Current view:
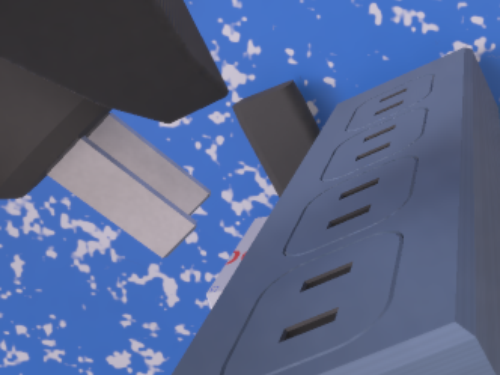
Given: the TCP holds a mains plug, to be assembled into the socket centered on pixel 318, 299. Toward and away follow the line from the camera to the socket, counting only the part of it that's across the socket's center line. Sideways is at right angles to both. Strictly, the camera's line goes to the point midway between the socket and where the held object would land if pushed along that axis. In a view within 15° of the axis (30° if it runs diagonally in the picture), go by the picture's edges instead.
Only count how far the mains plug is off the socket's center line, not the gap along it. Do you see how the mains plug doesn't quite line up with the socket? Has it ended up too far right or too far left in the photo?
It's ended up too far left.
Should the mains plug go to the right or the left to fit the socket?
It should go to the right.
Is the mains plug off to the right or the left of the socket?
It's off to the left.
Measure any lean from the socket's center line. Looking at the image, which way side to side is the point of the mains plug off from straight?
Right
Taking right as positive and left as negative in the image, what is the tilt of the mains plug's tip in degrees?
18°
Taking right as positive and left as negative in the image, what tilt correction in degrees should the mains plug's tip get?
-18°
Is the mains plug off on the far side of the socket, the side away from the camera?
Yes
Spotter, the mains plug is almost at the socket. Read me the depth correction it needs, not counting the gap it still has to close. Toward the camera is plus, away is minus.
+12.5 mm
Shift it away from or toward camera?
Toward
